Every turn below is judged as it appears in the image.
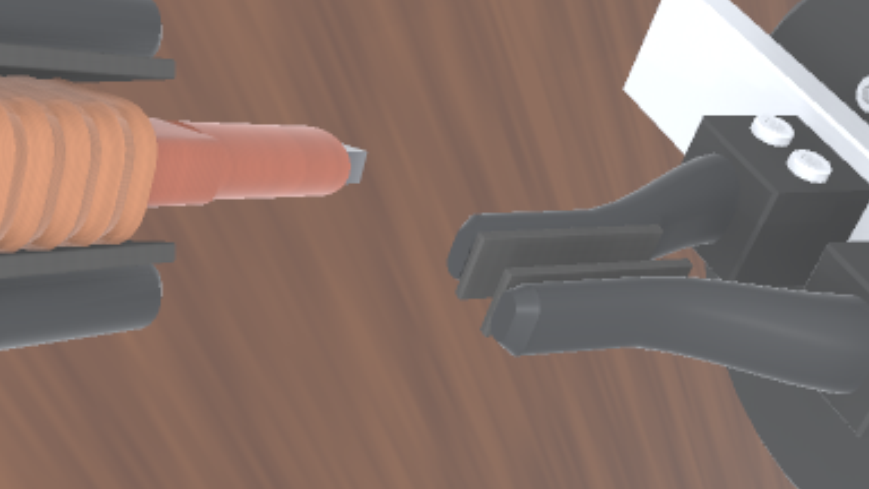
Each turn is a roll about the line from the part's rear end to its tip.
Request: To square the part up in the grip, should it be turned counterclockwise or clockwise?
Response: counterclockwise
